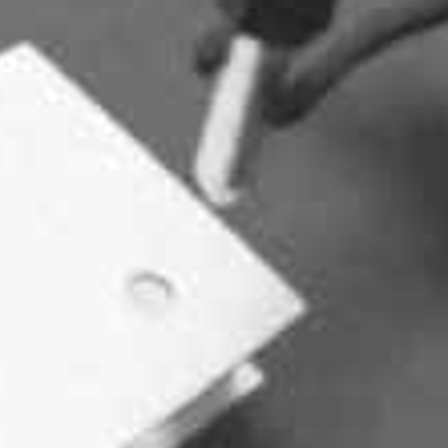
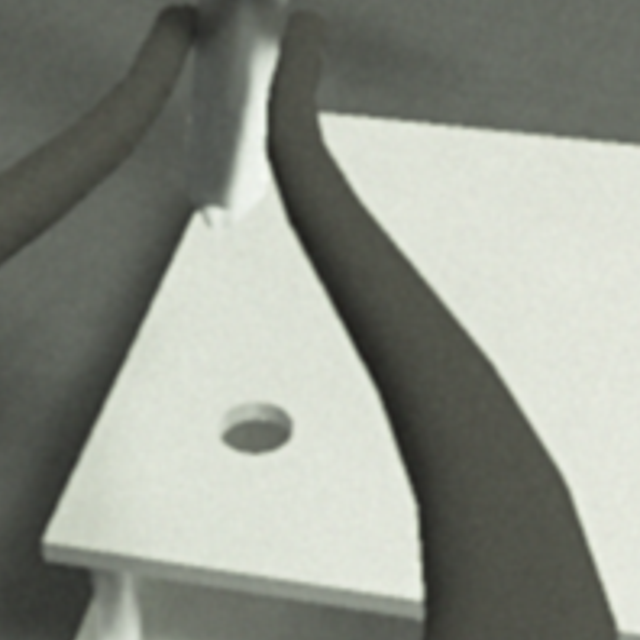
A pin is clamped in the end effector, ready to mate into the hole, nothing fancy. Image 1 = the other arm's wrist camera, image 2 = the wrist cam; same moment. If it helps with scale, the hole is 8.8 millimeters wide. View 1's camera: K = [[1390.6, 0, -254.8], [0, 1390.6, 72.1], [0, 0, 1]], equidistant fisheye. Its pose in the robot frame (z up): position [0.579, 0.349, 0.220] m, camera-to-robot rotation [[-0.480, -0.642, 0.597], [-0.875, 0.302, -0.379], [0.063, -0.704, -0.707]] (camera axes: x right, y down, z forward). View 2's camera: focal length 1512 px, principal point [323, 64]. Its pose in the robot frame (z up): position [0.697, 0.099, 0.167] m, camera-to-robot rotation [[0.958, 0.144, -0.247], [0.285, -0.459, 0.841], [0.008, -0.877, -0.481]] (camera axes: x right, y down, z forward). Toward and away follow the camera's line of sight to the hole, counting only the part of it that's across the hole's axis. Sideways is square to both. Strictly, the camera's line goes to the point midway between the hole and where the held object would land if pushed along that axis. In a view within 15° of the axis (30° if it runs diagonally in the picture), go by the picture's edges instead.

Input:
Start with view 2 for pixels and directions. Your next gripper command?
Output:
Swing the pin's rear end 6.3 degrees left, pivoting on its tip. Move the pin 3 mm right and 1 mm to the near side. Then guide it straight in.
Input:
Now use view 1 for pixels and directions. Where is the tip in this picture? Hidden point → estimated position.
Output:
[217, 198]
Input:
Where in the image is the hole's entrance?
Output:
[149, 292]
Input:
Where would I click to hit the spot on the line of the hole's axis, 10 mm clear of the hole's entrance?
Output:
[167, 254]
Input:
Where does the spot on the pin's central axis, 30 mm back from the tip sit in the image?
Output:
[265, 35]
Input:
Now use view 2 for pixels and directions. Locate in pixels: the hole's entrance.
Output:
[256, 427]
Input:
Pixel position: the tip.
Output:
[219, 225]
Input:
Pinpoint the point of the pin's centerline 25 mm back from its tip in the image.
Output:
[241, 17]
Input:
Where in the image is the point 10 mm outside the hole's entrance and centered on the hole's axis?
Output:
[254, 358]
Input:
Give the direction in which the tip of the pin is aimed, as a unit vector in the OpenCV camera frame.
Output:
[-0.12, 0.86, 0.49]
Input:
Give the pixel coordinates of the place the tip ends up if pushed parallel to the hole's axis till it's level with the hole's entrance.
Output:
[225, 422]
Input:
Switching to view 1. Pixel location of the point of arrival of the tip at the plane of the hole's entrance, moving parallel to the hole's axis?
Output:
[164, 307]
